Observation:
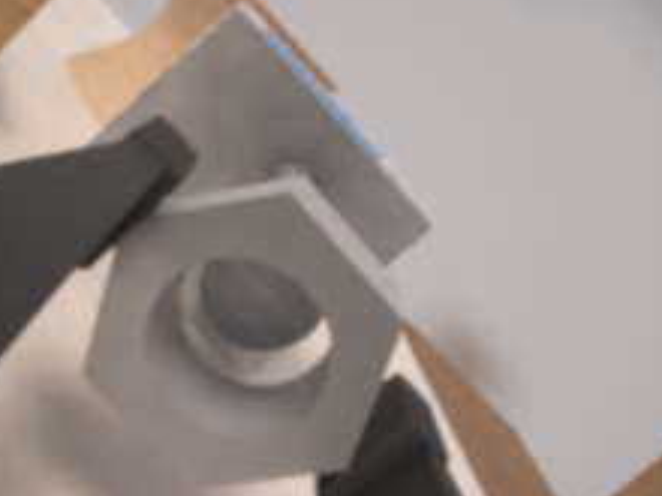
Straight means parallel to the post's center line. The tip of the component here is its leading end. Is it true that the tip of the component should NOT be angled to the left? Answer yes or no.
no
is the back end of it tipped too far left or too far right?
left
